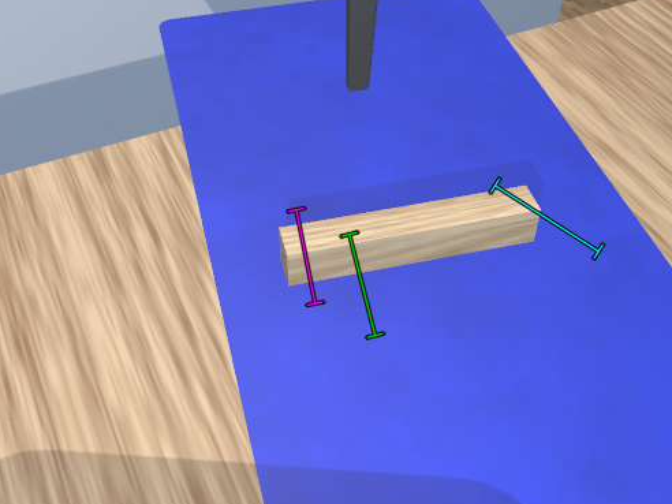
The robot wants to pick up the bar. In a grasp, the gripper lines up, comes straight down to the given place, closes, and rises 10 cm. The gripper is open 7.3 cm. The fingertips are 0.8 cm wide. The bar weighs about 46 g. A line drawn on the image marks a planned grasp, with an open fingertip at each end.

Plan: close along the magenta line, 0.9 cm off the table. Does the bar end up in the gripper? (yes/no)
yes
